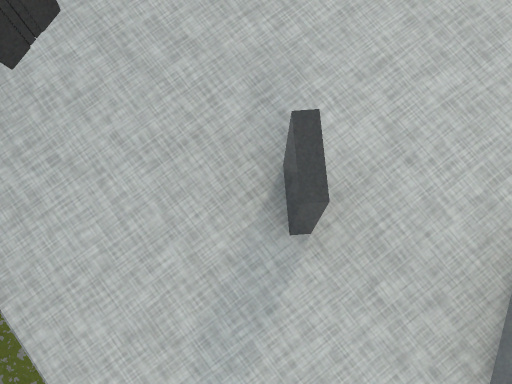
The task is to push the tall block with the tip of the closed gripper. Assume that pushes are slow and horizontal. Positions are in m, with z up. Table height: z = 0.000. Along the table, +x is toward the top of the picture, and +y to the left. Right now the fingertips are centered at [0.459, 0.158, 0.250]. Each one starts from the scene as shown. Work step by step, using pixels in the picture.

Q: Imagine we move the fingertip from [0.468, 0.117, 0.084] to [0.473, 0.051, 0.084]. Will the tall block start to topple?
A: Center of mass: [302, 180]
Path: [223, 171] to [344, 162]
The push is 0.084 m up, and the edge of the base is 0.007 m past the center of mass.
Tipping takes table friction over about 0.1, and most tables have more.
Answer: Yes.

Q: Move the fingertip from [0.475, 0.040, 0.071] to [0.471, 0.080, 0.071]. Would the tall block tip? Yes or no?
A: Center of mass: [302, 180]
Path: [361, 165] to [290, 172]
The push is 0.071 m up, and the edge of the base is 0.008 m past the center of mass.
Tipping takes table friction over about 0.1, and most tables have more.
Answer: Yes
